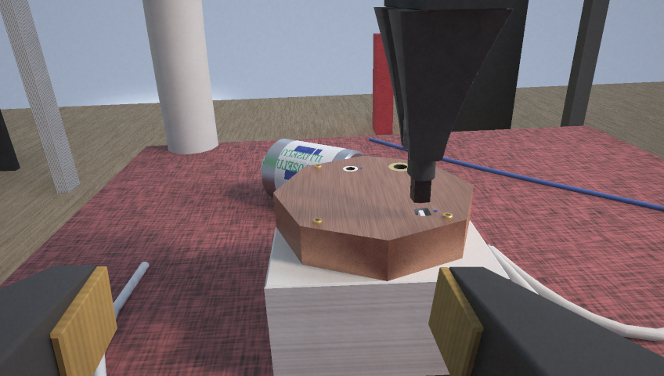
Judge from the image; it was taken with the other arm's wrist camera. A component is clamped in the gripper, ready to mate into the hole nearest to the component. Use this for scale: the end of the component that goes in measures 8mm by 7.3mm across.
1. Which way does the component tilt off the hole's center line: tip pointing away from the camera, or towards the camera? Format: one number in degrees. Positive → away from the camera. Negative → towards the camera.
0
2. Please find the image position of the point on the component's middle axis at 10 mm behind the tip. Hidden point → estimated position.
(420, 179)
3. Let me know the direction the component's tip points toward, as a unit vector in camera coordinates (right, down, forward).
[0.03, 0.92, 0.40]
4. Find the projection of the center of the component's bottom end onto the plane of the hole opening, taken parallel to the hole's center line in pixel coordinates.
(418, 217)
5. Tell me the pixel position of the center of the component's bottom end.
(419, 199)
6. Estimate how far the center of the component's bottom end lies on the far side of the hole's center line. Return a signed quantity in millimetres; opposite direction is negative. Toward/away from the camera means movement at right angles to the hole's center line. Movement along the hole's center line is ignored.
-6.0
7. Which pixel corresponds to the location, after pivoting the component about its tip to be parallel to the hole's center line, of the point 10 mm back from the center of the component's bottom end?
(420, 179)
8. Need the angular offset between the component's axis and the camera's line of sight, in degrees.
65
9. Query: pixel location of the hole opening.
(422, 211)
